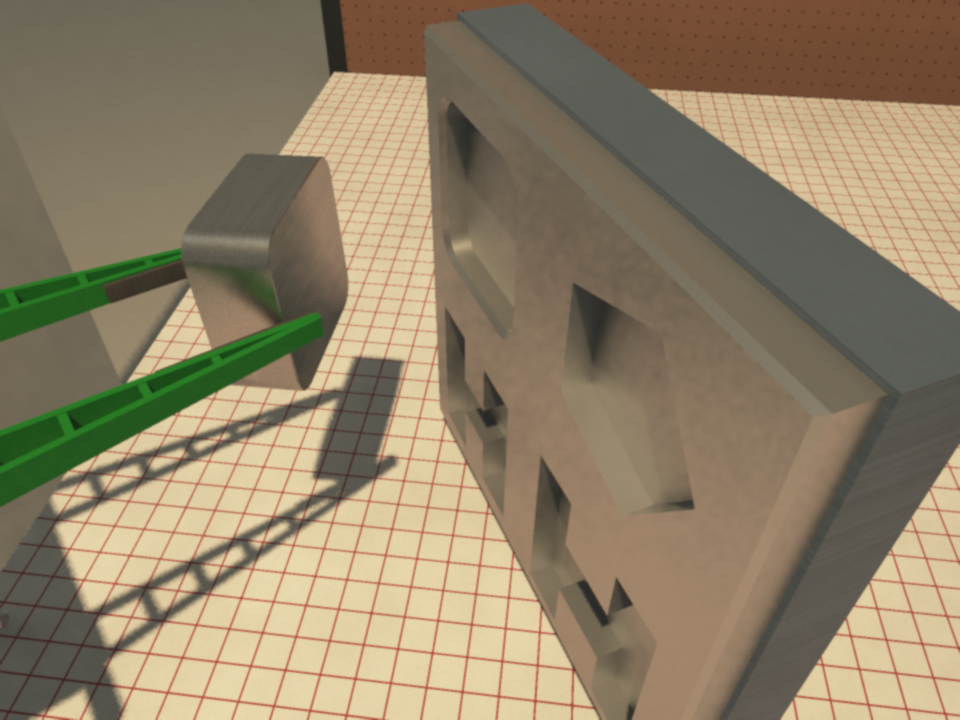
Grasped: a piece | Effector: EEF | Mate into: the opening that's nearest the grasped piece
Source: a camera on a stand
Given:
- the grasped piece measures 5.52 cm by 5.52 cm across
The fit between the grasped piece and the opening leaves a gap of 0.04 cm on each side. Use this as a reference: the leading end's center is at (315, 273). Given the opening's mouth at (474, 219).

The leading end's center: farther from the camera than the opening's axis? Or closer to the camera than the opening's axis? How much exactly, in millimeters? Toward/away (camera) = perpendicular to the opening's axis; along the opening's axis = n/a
Farther, 11.9 mm

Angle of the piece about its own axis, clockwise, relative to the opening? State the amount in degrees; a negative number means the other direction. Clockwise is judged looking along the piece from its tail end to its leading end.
-1

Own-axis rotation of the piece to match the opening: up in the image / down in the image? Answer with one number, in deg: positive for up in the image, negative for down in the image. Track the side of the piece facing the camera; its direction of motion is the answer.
-1

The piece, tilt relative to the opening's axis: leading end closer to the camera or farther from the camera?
Closer

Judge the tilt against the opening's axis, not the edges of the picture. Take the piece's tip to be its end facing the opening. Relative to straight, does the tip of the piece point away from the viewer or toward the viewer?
toward

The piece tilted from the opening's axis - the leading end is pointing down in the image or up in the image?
Down

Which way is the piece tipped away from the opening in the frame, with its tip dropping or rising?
dropping
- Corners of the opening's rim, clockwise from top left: (439, 93), (516, 179), (509, 345), (444, 248)
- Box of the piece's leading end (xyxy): [264, 146, 351, 403]
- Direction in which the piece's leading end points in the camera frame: [0.99, 0.07, -0.12]
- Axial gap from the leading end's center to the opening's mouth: 48.9 mm
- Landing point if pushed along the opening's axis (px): (466, 239)
